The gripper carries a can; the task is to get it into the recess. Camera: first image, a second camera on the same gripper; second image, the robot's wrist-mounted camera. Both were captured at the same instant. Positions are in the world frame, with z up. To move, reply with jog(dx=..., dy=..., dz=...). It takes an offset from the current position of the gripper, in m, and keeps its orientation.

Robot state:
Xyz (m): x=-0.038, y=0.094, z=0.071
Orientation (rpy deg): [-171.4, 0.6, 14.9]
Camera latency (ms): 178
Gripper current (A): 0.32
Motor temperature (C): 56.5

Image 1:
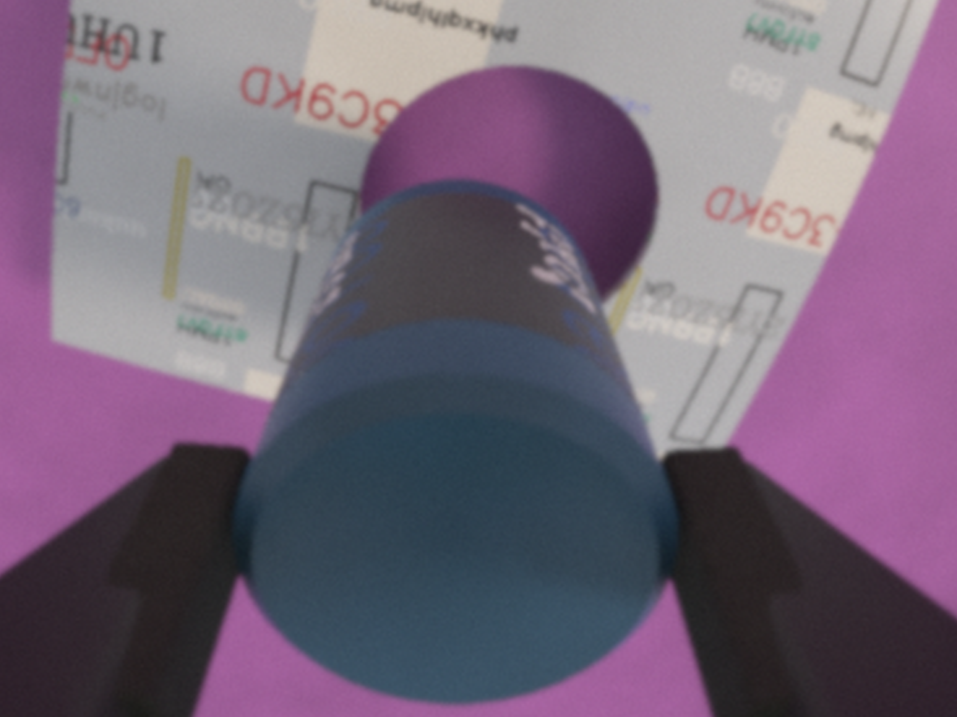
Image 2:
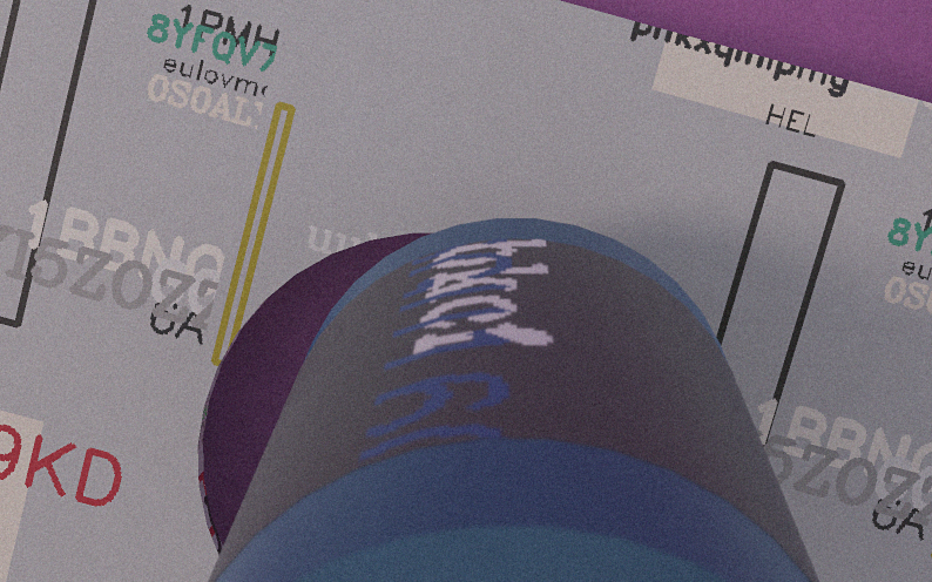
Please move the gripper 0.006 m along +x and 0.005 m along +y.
jog(dx=0.006, dy=0.005, dz=0.000)
